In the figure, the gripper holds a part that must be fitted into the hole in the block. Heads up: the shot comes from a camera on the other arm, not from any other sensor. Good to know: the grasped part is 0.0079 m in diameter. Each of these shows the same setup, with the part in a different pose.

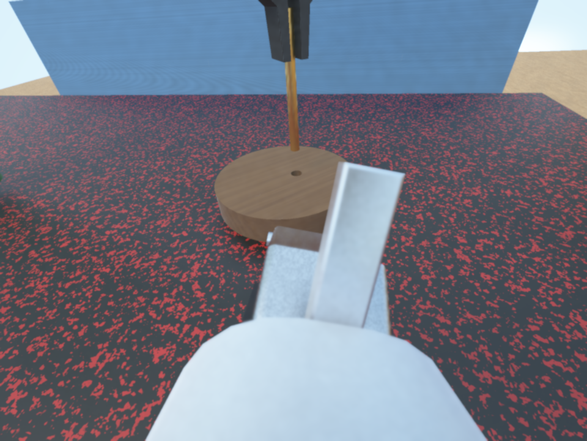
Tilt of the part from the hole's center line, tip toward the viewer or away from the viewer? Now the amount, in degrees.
0.0°
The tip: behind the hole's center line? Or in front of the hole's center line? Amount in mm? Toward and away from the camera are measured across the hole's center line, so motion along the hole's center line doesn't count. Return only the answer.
0.0 mm
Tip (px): (295, 149)
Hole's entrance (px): (296, 173)

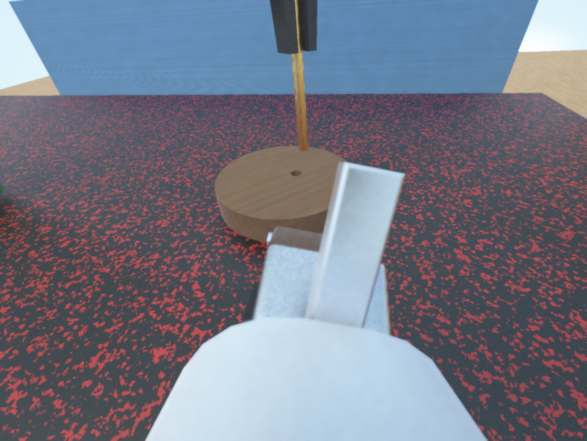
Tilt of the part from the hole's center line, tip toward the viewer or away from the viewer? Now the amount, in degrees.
3.2° toward
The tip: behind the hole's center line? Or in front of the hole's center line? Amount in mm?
11.7 mm in front
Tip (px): (303, 149)
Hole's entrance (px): (296, 173)

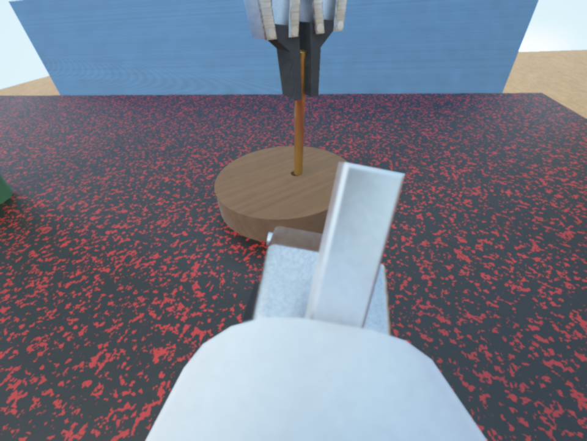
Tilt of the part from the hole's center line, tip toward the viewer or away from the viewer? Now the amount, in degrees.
5.0° away
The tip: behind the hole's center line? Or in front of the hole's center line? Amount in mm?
1.2 mm in front
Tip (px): (298, 173)
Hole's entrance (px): (296, 173)

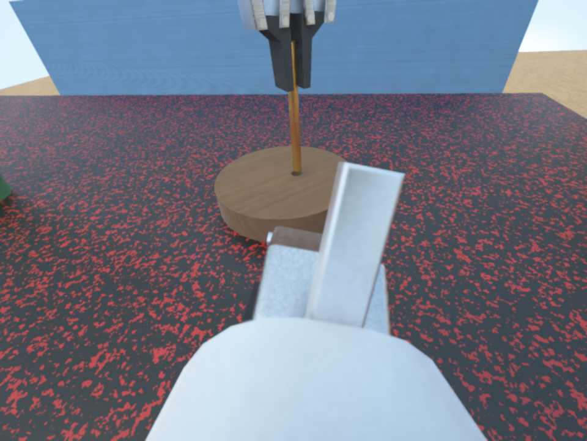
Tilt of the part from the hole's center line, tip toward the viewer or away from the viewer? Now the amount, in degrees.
0.4° toward
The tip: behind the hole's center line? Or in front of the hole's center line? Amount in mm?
2.3 mm in front
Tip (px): (297, 169)
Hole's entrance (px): (296, 173)

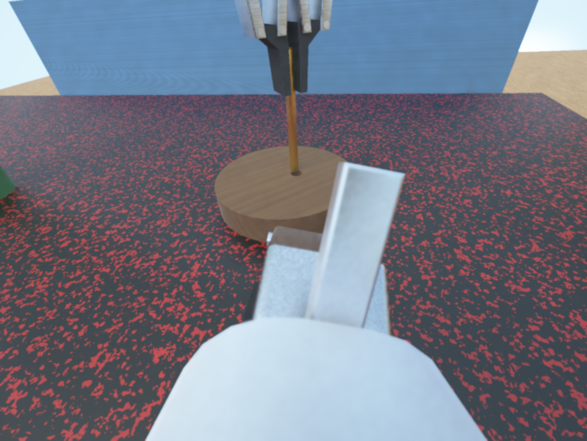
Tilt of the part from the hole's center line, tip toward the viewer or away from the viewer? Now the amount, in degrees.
0.3° away
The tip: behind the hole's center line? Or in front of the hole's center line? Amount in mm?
6.4 mm behind
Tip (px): (294, 169)
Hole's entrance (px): (296, 173)

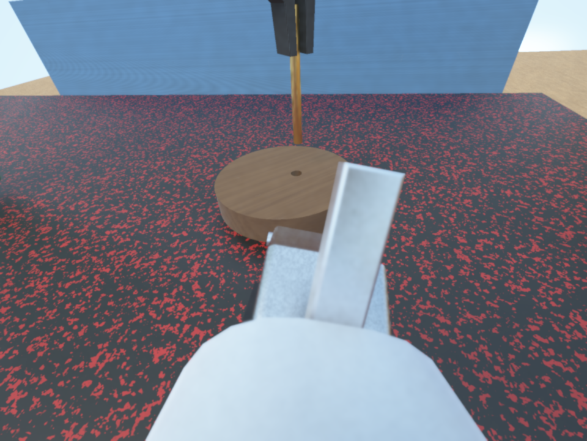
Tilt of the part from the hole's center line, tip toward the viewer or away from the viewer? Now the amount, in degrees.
0.5° toward
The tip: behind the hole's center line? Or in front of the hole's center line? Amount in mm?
11.3 mm behind
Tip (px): (298, 142)
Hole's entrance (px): (296, 173)

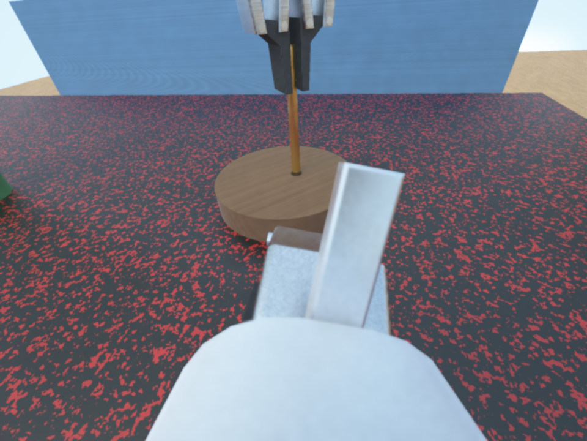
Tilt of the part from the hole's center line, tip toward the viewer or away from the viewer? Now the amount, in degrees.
0.0°
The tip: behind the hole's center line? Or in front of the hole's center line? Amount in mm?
0.0 mm
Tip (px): (296, 170)
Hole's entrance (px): (296, 173)
